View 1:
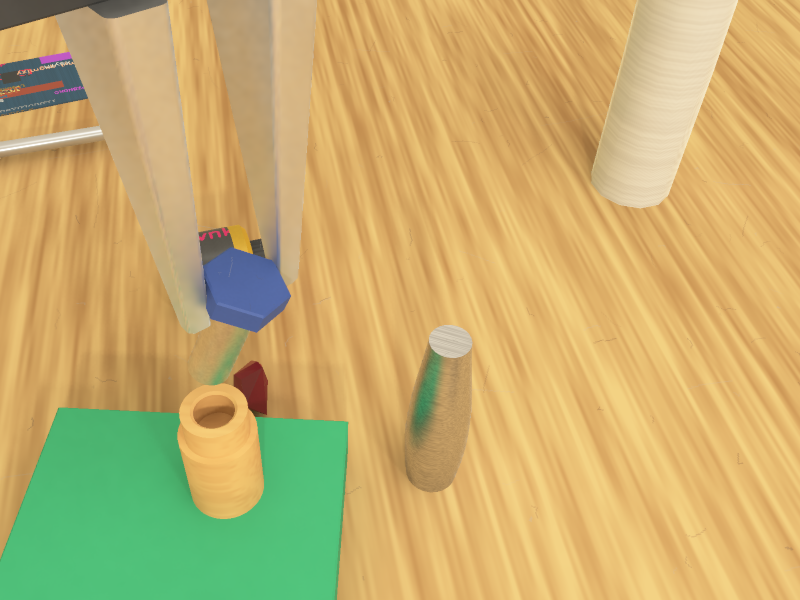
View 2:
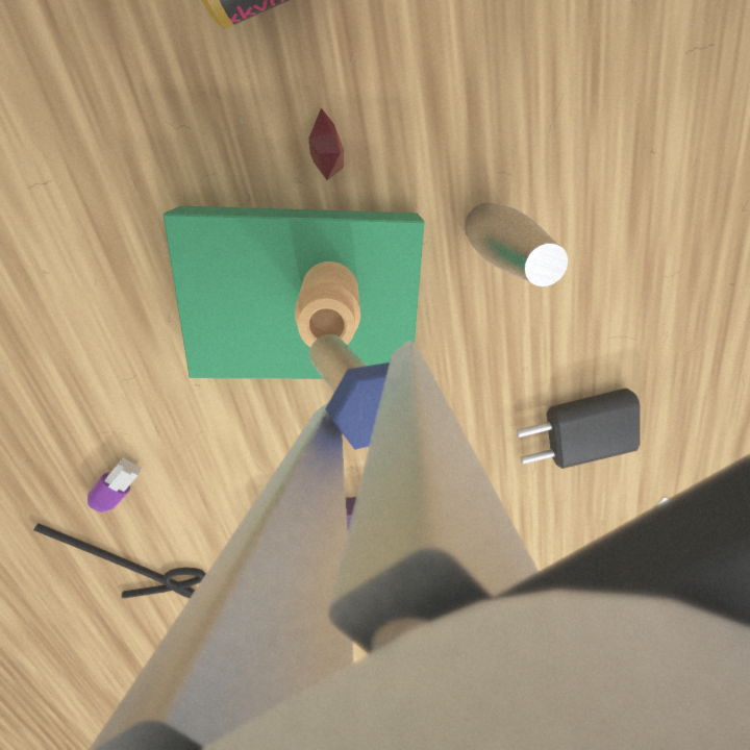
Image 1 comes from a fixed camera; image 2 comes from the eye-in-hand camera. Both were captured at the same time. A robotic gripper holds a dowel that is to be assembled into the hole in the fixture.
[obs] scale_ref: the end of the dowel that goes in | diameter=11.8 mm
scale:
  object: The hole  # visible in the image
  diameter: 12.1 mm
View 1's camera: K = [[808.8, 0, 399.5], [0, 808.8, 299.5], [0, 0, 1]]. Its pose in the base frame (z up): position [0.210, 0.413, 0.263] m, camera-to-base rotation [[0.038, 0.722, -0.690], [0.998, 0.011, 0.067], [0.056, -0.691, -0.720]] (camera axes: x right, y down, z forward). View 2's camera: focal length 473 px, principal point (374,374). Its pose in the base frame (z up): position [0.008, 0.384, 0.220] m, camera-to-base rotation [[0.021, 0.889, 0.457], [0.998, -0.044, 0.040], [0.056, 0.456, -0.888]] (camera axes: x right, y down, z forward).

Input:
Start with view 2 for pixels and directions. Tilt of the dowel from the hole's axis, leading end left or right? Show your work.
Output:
Leading end at (327,352)
30 mm back along its center line: (366,398)
If it were straight, that would be at (323,401)
The difference has a component of 42.1 px right
At about 3.95 px/mm, that's 42.1 / 3.95 = 10.7 mm
Its back end leans asin(10.7 / 30) = 21° that way, so its leading end points left
=> Left
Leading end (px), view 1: (208,367)
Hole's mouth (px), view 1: (213,409)
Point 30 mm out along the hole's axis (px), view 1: (201,342)
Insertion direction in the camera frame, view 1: [-0.06, 0.69, 0.72]
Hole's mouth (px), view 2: (326,326)
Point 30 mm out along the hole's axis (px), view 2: (323,364)
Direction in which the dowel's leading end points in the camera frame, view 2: [-0.41, -0.43, 0.80]
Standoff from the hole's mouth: 20.4 mm
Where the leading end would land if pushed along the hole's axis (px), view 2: (329,327)
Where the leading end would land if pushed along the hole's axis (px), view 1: (216,411)

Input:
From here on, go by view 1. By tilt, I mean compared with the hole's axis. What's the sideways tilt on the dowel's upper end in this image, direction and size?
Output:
Right, 20°

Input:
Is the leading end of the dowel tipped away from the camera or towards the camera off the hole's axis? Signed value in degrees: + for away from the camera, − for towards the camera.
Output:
7

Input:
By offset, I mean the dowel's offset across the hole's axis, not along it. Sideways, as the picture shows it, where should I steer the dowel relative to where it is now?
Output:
Further left

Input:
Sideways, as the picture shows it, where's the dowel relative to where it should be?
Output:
Too far right
